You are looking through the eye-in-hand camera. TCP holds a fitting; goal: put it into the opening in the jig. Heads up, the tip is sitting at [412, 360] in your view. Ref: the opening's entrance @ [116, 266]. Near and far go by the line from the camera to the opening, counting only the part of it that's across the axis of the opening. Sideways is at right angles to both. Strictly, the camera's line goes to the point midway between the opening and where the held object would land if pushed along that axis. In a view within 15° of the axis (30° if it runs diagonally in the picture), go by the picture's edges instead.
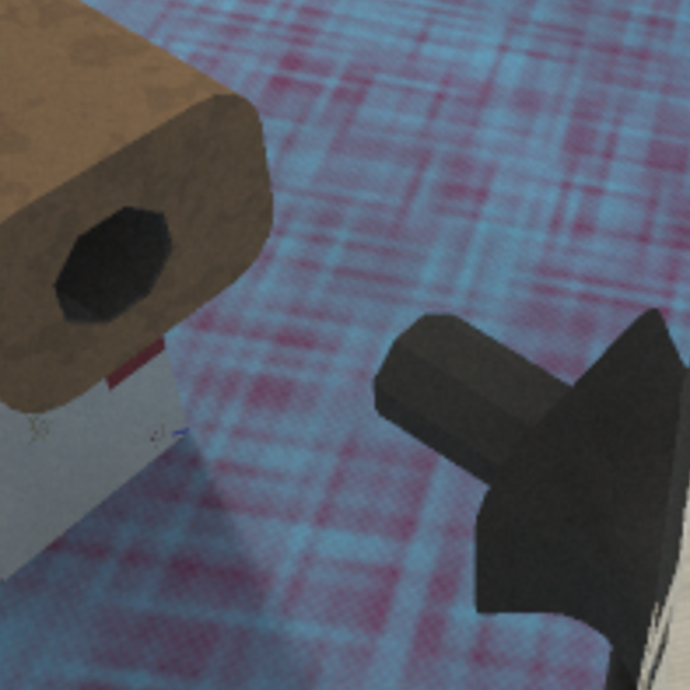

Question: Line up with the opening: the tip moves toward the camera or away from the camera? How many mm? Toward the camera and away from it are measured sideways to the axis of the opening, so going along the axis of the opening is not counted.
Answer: Toward, 4.2 mm
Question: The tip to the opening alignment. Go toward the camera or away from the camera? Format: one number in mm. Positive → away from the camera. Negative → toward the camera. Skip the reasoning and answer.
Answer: -4.2
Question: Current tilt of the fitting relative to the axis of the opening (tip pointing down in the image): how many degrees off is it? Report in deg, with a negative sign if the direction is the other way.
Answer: 0.0
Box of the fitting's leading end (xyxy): [373, 312, 448, 408]
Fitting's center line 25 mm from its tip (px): [647, 509]
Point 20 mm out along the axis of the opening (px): [286, 378]
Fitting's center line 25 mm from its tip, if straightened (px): [647, 509]
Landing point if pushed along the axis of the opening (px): [190, 220]
